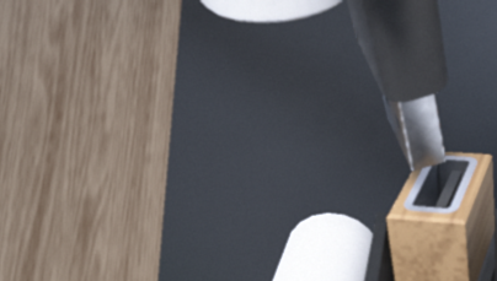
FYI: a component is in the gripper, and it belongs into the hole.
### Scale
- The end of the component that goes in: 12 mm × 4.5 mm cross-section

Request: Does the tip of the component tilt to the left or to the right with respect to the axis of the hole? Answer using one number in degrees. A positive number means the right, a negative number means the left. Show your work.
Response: Tip at (416, 139)
10 mm back along its center line: (403, 74)
If it were straight, that would be at (408, 65)
The difference has a component of 5.5 px to the left
At about 8.3 px/mm, that's 5.5 / 8.3 = 0.7 mm
Its back end leans asin(0.7 / 10) = 4° that way, so its tip points to the right
Answer: 4
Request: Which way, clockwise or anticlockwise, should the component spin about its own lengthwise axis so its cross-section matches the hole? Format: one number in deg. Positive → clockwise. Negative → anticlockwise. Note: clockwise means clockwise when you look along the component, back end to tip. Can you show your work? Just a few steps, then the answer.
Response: Across its tip, its midline runs from (399, 144) to (432, 134)
Matched to the hole, that would run from (399, 138) to (432, 140)
So it's rolled about 31° anticlockwise
Answer: 31
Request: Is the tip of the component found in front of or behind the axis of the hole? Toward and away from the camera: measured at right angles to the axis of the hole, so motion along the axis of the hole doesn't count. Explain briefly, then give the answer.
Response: Tip at (416, 139), hole at (442, 182)
Gap along the axis ≈ 6.2 mm
Pushed straight in, it lands at (420, 181)
Its miss has a component of 3.0 px away from the viewer
Scale that way ≈ 3.75 px/mm
Offset = 3.0 / 3.75 = 0.8 mm
Answer: Behind
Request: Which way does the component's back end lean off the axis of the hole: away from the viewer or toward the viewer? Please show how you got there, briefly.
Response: If it were straight, the component would be seen about 63° from end-on
It's seen about 52° from end-on
Its back end leans 63 - 52 = 11° toward the viewer, so its tip points away from the viewer
Answer: Toward
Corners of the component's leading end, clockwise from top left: (387, 118), (419, 109), (446, 162), (412, 173)
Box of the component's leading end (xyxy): [387, 109, 446, 173]
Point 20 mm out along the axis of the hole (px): (429, 35)
